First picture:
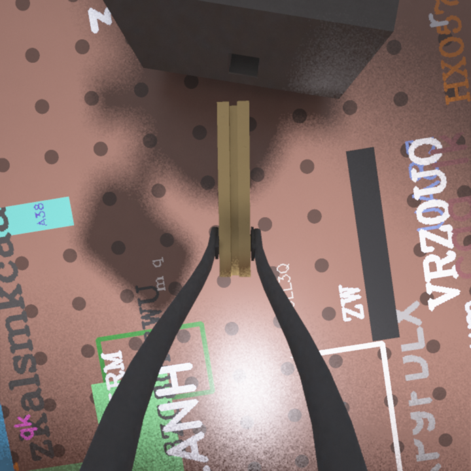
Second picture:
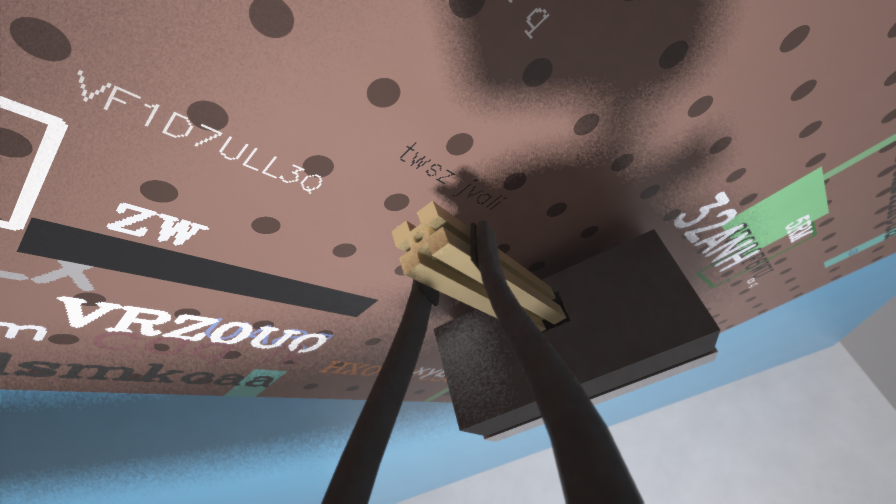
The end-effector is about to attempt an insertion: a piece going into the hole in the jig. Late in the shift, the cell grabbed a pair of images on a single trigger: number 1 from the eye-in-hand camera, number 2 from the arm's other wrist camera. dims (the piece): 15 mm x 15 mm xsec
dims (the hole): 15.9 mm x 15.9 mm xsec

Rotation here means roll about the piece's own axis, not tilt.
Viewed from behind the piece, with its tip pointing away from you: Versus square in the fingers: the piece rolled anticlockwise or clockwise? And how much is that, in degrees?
anticlockwise, 3°
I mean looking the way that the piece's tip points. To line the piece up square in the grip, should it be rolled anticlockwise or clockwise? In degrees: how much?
clockwise, 3°
